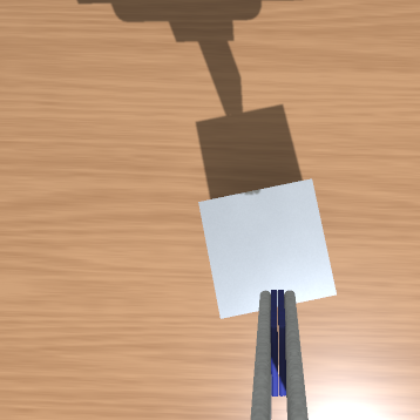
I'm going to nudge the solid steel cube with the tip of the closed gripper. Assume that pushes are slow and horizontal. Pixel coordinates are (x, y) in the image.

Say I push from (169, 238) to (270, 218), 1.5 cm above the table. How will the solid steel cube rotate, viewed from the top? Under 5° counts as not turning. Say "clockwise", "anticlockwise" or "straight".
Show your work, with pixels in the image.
In the image, it goes mostly right.
The center of mass is at (268, 240).
The push's line passes above the center of mass.
Pushing right, above the center of mass, turns it clockwise.
Answer: clockwise
